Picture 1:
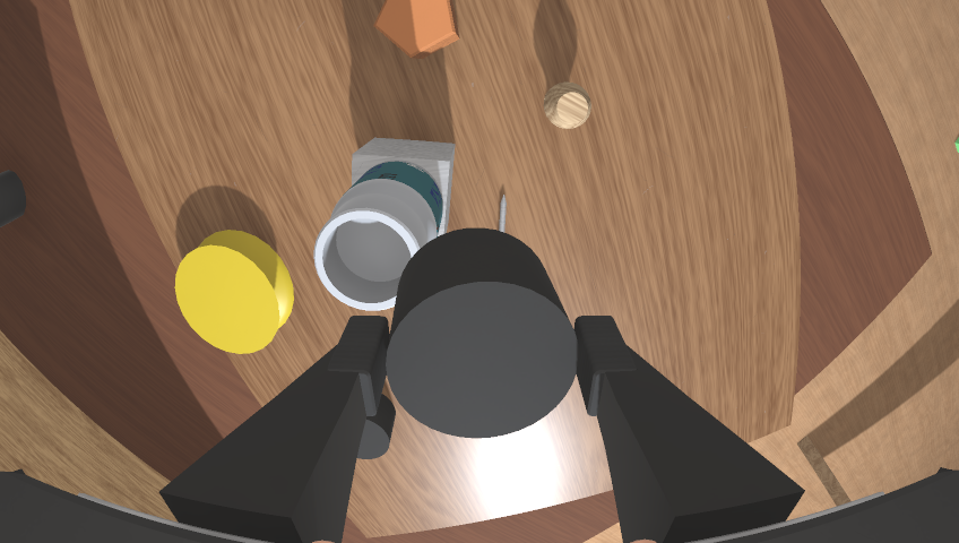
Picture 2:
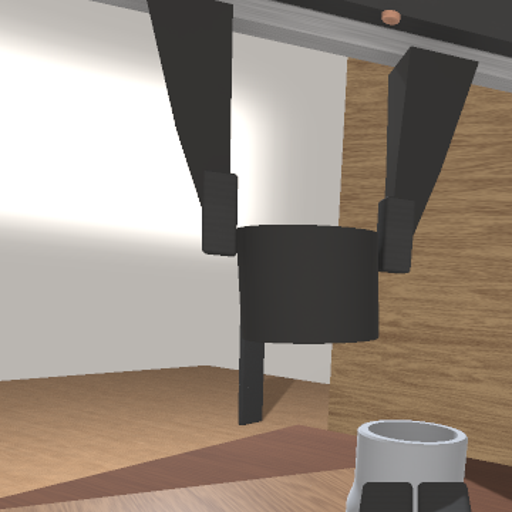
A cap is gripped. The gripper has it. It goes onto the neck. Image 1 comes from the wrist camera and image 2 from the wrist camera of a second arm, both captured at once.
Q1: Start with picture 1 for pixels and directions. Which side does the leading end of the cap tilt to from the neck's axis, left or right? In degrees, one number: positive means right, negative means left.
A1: -4

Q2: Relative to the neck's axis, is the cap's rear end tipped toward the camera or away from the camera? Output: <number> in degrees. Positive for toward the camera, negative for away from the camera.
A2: +1

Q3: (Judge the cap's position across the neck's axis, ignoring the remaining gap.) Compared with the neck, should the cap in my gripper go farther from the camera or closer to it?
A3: It should go farther from the camera.

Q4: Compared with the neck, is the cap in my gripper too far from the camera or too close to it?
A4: It's too close to the camera.
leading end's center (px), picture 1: x=474, y=300
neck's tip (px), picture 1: x=366, y=262
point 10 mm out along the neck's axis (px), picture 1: x=359, y=275
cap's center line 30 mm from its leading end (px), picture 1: x=483, y=364
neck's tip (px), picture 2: x=413, y=431
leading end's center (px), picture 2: x=311, y=338
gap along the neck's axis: 30 mm
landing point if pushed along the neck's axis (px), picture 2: x=307, y=431
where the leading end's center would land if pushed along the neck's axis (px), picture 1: x=475, y=256
